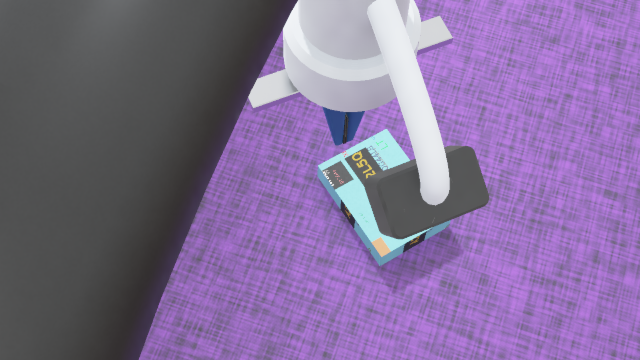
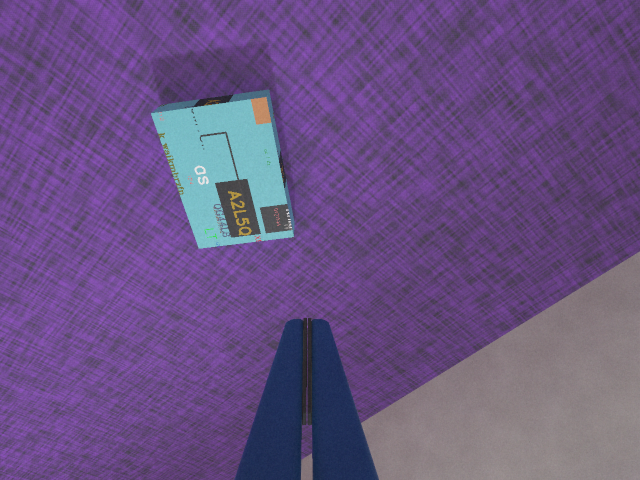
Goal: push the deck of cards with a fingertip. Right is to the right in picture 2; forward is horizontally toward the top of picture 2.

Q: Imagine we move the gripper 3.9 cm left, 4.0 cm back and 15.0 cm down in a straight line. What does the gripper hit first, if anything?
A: The deck of cards
